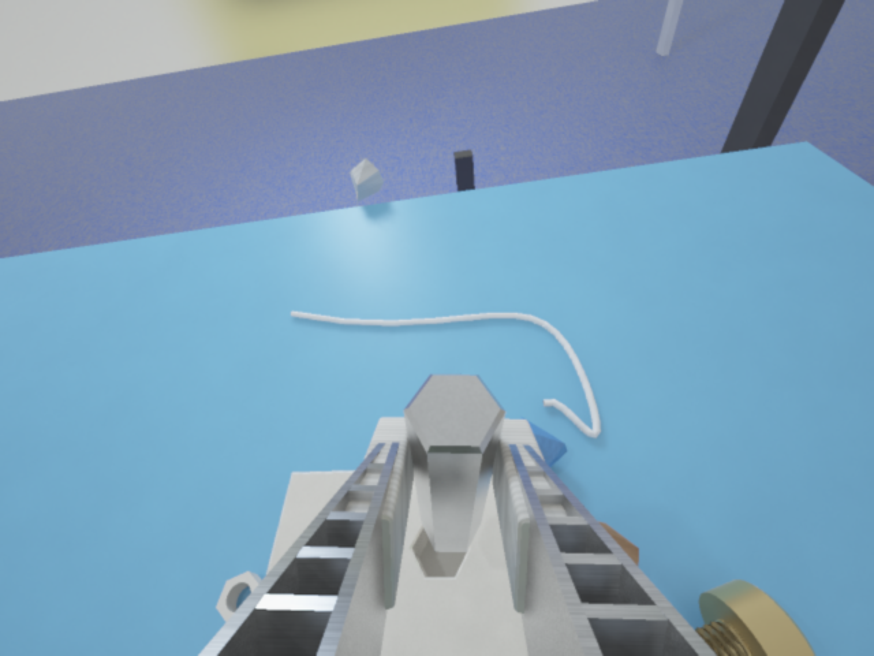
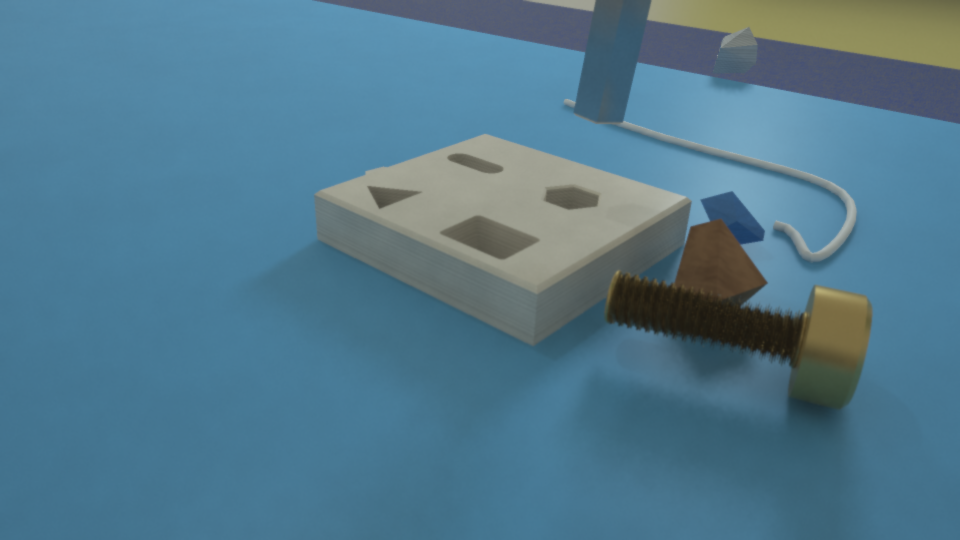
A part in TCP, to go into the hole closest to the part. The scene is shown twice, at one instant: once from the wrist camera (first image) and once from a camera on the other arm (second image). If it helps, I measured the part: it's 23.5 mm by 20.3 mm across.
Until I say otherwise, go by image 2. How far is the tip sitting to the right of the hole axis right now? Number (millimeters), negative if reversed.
7.8
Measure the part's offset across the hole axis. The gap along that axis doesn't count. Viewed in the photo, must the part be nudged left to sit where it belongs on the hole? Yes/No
Yes
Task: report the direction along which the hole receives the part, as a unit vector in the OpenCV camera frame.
[-0.04, 0.88, 0.48]
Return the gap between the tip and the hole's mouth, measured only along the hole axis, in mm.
38.8
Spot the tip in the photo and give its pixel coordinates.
(598, 115)
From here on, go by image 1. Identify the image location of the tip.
(451, 523)
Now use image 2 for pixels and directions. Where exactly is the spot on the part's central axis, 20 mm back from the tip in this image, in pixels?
(608, 68)
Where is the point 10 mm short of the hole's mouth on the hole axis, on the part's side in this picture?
(573, 175)
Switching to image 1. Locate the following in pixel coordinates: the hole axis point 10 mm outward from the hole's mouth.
(437, 542)
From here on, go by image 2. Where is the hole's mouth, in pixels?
(571, 196)
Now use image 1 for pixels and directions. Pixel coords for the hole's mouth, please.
(439, 547)
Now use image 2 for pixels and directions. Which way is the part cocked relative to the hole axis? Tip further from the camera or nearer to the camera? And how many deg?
3 degrees further
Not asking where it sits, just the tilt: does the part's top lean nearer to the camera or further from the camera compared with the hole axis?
Nearer
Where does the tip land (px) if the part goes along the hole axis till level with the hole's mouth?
(589, 202)
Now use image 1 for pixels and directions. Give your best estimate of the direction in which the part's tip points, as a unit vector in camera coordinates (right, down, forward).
[0.02, 0.66, 0.75]
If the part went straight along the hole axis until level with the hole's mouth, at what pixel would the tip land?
(459, 546)
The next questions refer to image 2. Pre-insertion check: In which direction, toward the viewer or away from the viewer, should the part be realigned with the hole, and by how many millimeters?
Away from the viewer, 4.5 mm
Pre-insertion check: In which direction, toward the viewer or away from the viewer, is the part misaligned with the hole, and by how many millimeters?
Toward the viewer, 4.5 mm
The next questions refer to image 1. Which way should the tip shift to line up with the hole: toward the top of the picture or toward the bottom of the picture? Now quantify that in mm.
0.2 mm down
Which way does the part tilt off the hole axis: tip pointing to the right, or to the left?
Left
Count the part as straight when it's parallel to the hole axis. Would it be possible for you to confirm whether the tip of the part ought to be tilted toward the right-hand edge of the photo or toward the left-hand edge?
It ought to be tilted toward the right-hand edge.
